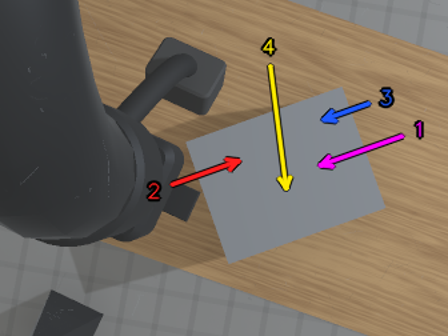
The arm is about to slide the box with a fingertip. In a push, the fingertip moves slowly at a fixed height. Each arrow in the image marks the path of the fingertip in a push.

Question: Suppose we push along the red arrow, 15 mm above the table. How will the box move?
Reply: It slides, and turns clockwise by about 10° (seen from above).

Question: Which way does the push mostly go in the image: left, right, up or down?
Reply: right

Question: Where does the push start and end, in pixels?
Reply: From (172, 184) to (238, 161)
